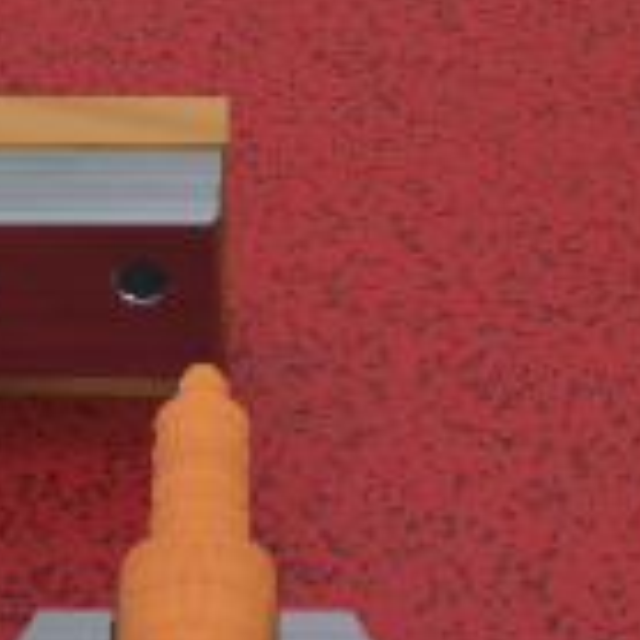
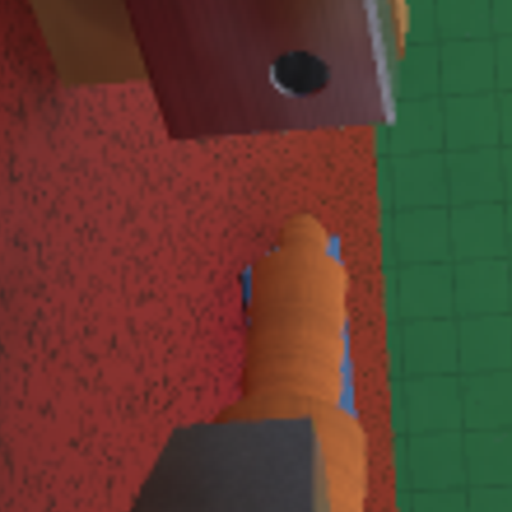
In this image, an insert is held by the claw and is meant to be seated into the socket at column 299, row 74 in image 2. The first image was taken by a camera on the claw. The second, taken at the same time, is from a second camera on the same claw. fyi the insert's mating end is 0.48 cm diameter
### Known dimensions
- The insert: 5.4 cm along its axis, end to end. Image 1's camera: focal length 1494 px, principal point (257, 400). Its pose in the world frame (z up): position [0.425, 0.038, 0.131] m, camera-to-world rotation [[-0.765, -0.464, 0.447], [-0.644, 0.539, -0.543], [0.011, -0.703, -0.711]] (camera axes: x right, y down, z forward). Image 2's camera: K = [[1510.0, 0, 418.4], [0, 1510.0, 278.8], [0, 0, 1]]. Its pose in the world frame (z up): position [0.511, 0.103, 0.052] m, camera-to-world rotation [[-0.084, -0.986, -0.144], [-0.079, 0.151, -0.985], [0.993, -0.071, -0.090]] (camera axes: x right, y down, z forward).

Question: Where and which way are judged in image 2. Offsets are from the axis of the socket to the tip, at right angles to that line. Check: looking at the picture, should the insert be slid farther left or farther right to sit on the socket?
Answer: Farther left
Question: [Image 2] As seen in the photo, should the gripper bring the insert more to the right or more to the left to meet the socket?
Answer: It should bring it more to the left.
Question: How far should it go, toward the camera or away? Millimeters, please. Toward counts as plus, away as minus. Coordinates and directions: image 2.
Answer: +6.6 mm
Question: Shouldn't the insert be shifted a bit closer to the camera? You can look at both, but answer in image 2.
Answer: Yes
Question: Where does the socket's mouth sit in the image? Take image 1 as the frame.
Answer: (141, 281)
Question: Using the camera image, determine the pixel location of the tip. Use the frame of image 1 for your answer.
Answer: (203, 373)
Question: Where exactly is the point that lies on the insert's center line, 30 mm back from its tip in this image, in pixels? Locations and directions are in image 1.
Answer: (196, 622)
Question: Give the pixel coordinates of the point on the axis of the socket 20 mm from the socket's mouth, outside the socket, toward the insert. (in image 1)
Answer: (131, 418)
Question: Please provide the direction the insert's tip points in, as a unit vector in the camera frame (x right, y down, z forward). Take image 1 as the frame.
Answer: [-0.01, -0.71, 0.70]
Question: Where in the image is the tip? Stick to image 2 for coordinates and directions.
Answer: (303, 224)
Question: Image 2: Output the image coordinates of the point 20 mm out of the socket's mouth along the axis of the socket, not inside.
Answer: (286, 222)
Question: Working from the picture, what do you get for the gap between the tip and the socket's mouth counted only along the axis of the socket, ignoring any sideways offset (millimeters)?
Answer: 13.9 mm
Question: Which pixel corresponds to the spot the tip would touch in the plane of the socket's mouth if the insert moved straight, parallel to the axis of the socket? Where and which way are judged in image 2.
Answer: (311, 124)
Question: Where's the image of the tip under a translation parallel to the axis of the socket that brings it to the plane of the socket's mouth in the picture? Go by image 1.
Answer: (205, 281)
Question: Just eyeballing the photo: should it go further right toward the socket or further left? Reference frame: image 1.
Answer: It should go further left.
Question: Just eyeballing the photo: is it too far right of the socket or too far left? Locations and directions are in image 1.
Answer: It's too far right.
